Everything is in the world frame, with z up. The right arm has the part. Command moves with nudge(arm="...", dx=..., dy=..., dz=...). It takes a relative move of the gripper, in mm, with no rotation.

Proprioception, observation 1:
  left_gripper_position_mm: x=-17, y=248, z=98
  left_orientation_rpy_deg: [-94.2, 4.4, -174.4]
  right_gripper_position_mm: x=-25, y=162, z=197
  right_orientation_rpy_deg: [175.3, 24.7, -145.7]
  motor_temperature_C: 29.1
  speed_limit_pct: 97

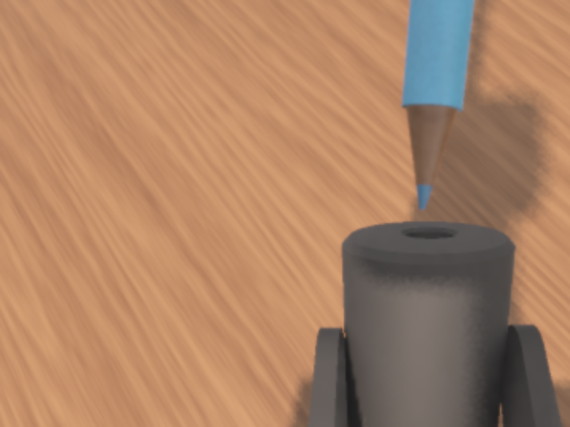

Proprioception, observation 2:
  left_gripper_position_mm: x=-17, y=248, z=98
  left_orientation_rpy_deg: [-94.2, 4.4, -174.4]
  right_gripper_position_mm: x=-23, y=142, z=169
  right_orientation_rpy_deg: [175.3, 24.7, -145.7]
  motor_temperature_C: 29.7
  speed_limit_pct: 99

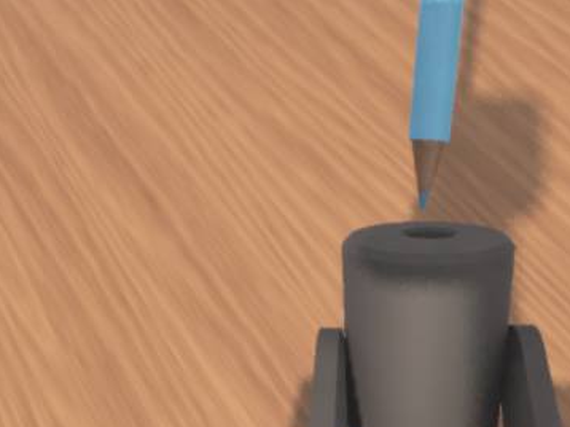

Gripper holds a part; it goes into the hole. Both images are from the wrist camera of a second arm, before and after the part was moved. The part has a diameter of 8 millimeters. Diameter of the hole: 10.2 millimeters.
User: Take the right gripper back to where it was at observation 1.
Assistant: nudge(arm="right", dx=-2, dy=20, dz=28)

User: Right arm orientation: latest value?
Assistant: [175.3, 24.7, -145.7]
